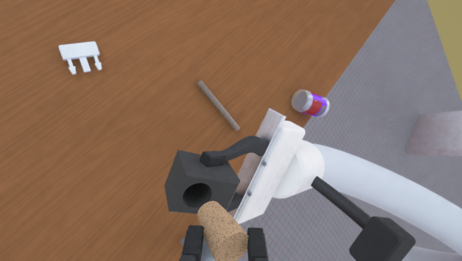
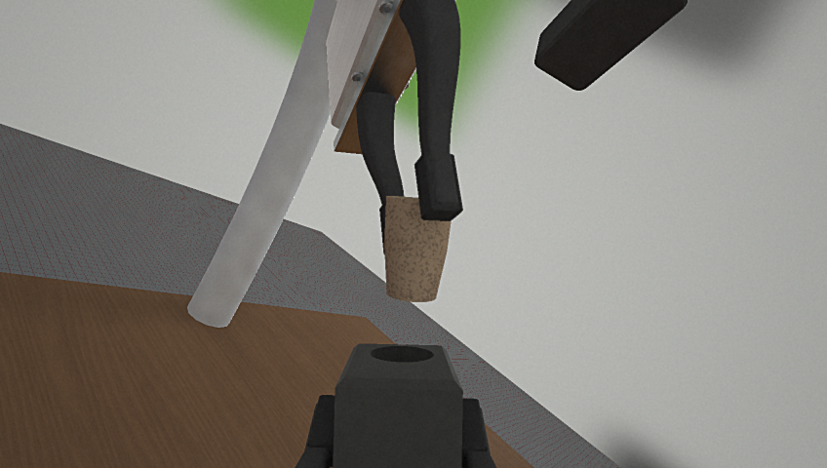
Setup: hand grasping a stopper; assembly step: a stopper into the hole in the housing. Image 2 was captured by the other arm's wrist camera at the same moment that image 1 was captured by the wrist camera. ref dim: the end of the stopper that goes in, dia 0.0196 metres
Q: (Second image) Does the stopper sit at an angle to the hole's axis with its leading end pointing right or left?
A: left
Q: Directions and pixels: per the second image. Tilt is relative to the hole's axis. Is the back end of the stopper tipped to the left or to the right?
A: right
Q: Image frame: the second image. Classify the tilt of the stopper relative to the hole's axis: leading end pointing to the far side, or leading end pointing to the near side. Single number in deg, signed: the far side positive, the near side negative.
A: 8
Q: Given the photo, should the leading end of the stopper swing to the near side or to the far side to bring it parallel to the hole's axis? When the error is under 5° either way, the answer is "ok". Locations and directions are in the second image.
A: near side
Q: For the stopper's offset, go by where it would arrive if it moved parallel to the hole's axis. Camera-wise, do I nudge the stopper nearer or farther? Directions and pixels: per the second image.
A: farther
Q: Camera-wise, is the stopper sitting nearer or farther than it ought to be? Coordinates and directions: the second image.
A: nearer
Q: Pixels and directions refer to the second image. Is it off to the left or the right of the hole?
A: right
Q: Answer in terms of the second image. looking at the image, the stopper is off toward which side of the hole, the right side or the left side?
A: the right side
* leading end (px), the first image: (209, 211)
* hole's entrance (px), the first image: (197, 195)
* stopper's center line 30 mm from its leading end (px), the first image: (232, 248)
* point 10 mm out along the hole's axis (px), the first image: (201, 205)
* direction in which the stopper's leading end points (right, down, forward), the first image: [-0.46, -0.36, 0.81]
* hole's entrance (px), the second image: (401, 353)
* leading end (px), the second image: (411, 295)
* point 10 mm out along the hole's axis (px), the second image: (402, 321)
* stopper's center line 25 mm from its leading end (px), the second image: (418, 216)
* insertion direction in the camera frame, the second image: [-0.02, 1.00, -0.03]
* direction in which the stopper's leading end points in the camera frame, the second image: [-0.09, 0.99, 0.11]
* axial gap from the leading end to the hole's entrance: 18.7 mm
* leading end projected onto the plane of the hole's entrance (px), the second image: (410, 355)
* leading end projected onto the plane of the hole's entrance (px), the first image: (201, 192)
